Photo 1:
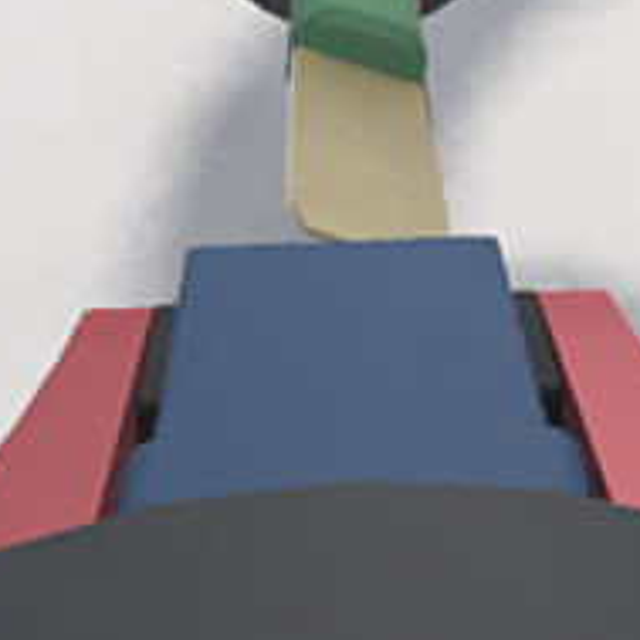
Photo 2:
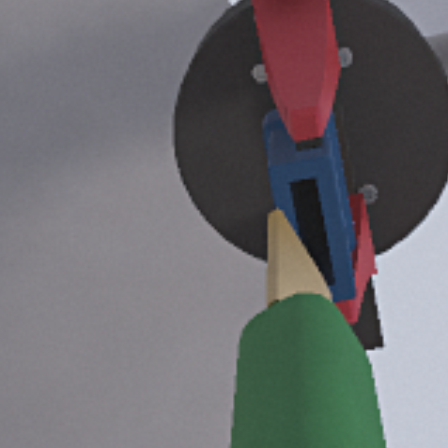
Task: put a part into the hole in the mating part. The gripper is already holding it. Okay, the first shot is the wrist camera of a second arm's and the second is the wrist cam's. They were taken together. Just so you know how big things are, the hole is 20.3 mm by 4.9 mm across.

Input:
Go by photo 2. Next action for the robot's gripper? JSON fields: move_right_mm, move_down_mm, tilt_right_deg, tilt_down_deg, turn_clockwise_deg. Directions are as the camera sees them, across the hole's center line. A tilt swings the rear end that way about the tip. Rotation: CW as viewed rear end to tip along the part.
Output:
{"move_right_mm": 2.5, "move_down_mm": 2.3, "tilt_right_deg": 0, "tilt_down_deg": 0, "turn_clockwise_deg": 21}
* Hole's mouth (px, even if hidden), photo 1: (344, 303)
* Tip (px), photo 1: (371, 251)
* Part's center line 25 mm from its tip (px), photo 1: (365, 174)
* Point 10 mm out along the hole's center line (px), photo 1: (342, 265)
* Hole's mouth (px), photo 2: (312, 233)
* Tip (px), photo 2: (299, 244)
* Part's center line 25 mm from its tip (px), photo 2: (301, 278)
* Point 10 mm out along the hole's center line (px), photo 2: (313, 245)
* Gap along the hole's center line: 19 mm
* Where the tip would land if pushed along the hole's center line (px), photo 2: (298, 220)
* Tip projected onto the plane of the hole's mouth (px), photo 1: (377, 324)

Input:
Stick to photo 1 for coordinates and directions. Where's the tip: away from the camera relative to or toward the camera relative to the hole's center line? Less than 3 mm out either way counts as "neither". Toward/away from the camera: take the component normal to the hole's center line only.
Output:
neither

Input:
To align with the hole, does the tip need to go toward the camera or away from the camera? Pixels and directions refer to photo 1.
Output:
Toward
